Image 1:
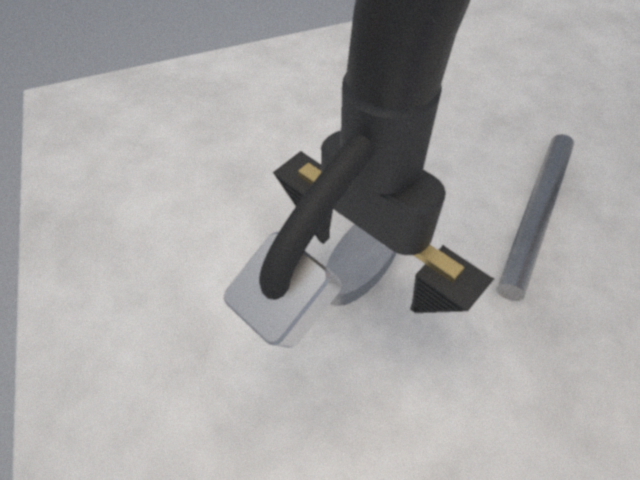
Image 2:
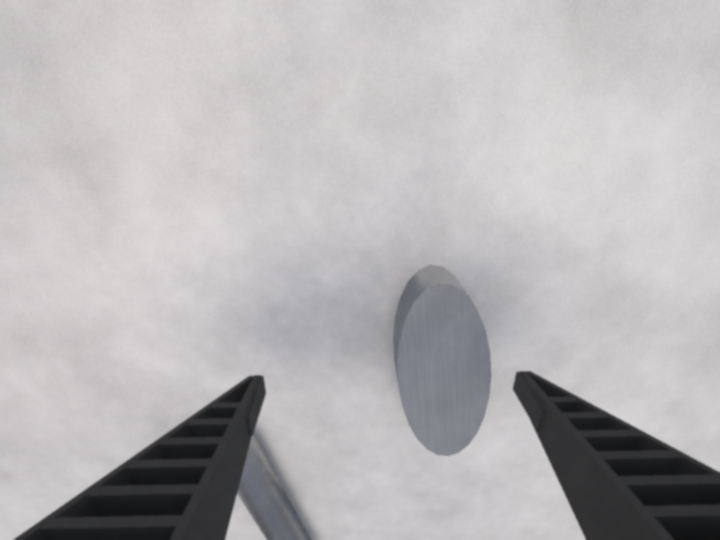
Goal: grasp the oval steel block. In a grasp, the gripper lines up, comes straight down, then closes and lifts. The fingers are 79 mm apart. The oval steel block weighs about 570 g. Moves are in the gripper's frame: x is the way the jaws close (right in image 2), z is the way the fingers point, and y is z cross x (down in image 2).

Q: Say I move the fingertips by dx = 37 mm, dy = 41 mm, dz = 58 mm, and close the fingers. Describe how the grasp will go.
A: It's held firmly, and lifts cleanly.
